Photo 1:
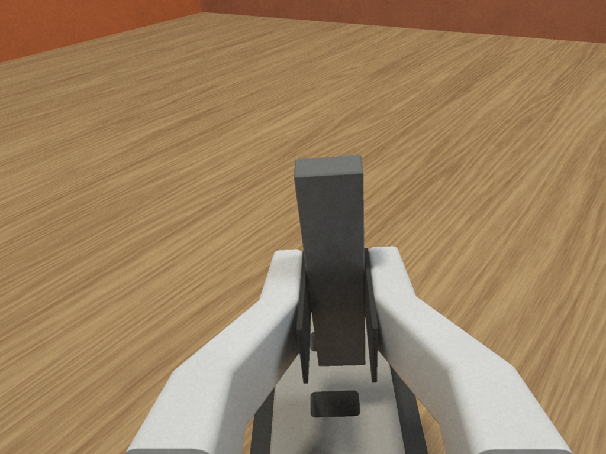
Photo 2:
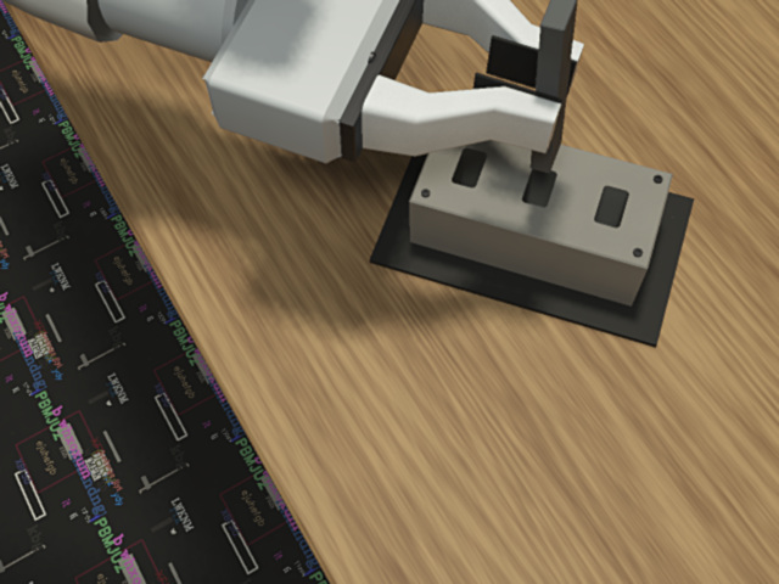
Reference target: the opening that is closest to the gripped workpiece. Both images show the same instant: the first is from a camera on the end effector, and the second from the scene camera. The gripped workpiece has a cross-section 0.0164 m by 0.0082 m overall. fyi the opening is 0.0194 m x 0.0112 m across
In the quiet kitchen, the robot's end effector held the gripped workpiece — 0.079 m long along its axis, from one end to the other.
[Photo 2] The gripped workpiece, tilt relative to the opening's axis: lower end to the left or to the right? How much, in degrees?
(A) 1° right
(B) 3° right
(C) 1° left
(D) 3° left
B
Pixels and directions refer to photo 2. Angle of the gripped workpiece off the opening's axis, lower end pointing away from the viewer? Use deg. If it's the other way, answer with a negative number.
-1
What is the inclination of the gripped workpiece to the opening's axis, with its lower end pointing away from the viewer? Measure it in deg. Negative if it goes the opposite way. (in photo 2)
-1
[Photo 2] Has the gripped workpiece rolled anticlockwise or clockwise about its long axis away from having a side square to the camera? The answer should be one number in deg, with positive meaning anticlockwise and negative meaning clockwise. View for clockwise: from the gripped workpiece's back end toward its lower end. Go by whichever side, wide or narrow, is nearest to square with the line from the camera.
-13
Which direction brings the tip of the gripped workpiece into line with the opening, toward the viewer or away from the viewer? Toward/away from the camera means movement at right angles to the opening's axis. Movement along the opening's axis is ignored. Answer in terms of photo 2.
away
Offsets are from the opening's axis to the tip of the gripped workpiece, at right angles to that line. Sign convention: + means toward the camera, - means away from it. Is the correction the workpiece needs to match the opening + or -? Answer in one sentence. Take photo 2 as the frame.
The correction is -.
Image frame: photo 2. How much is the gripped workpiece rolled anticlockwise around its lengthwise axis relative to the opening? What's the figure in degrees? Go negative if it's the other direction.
-2
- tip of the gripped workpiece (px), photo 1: (341, 356)
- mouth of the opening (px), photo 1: (334, 403)
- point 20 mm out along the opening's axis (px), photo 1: (332, 372)
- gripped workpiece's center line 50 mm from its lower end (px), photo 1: (334, 253)
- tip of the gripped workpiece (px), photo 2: (546, 155)
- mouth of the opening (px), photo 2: (539, 186)
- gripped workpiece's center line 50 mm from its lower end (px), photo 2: (553, 69)
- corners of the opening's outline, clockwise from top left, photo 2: (533, 165), (558, 172), (546, 209), (520, 201)
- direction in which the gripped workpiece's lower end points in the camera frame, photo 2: [0.09, 0.47, 0.88]
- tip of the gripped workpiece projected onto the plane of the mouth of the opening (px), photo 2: (538, 193)
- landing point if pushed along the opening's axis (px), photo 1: (343, 402)
